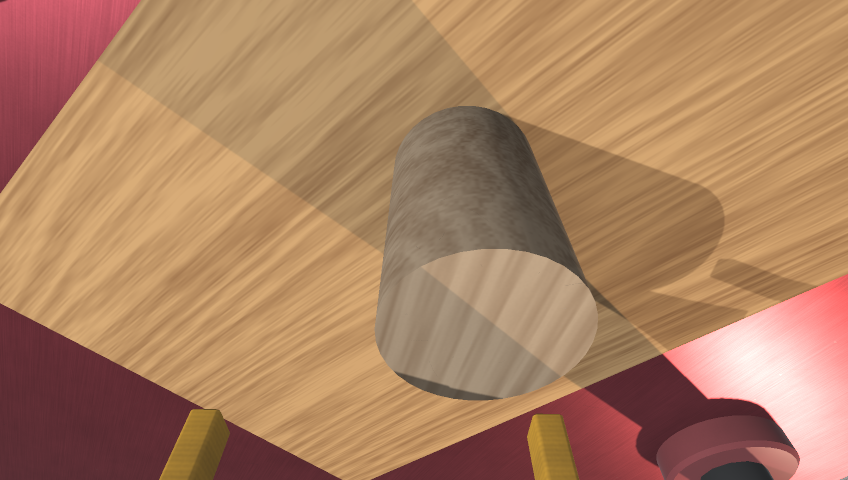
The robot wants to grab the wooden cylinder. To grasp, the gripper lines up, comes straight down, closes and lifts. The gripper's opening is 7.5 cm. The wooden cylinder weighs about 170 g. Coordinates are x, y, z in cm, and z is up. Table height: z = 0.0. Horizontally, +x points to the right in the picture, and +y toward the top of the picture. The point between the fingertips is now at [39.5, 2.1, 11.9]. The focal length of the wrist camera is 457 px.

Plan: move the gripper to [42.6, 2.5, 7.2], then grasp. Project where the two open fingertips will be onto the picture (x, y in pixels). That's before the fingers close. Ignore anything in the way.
[369, 279] and [599, 283]

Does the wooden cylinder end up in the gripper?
Yes.

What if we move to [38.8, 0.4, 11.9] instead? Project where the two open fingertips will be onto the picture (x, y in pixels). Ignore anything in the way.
[216, 457] and [493, 460]

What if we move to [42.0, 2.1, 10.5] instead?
[337, 372] and [611, 376]

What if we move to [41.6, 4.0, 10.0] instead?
[315, 312] and [607, 316]

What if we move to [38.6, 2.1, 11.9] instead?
[189, 421] and [492, 425]

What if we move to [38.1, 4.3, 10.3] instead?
[169, 311] and [473, 315]

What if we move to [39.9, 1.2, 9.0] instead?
[280, 349] and [521, 352]
